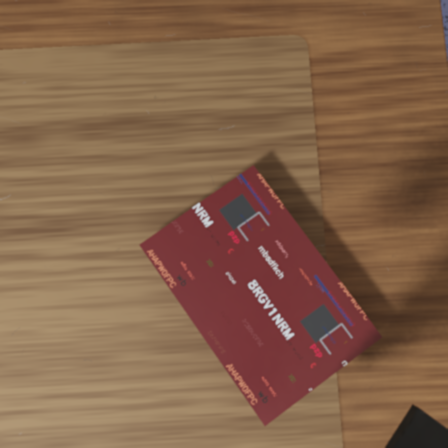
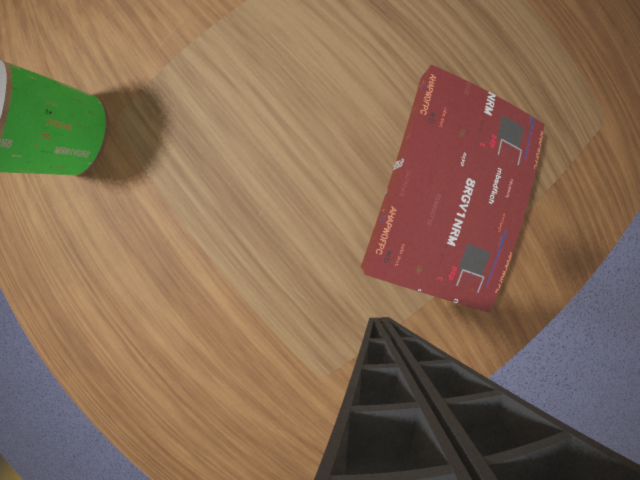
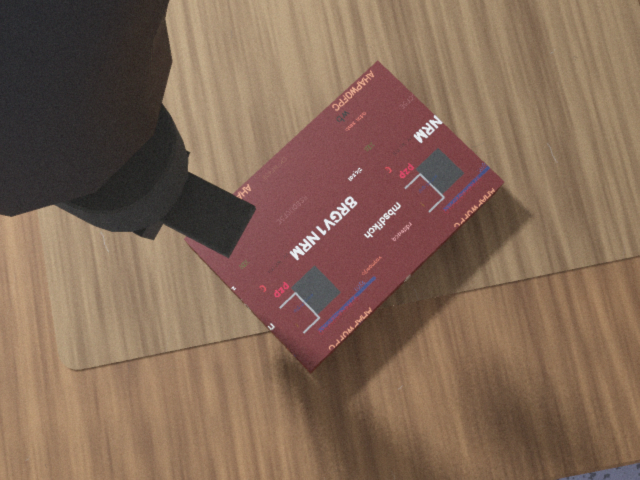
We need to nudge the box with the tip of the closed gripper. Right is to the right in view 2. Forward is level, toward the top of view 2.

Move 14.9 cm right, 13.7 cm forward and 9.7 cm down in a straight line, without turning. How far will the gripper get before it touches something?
About 14.7 cm
